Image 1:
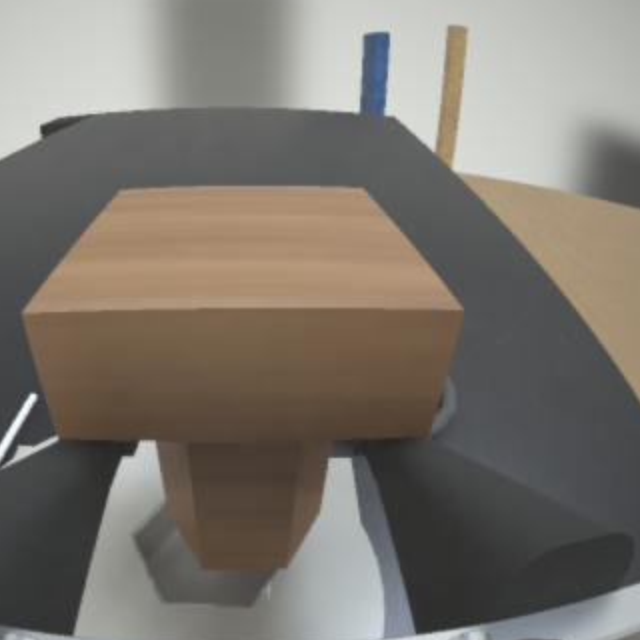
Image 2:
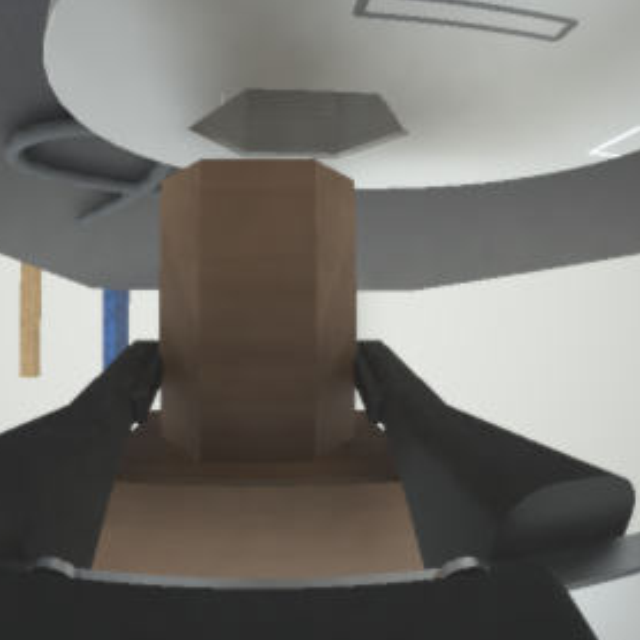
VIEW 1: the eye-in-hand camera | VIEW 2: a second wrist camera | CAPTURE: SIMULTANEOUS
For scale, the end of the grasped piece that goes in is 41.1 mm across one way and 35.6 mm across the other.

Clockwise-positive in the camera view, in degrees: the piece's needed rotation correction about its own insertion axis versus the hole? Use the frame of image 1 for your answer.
2°
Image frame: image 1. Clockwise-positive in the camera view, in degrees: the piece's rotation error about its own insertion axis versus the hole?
-2°
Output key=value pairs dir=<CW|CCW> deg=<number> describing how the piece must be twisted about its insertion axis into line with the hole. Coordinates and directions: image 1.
dir=CW deg=2
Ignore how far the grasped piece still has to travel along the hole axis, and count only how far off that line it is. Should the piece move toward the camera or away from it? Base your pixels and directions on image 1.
toward
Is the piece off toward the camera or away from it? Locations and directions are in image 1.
away
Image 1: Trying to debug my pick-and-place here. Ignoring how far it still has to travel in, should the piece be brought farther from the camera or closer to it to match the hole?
Closer
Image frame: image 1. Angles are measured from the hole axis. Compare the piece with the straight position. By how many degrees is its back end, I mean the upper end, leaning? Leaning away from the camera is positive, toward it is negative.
+2°
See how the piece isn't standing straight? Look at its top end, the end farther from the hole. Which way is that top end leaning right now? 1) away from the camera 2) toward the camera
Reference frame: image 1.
1
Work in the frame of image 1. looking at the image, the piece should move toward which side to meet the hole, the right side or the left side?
the left side
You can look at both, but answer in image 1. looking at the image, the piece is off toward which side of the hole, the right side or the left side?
the right side
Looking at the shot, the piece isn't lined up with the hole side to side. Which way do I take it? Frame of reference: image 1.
Left
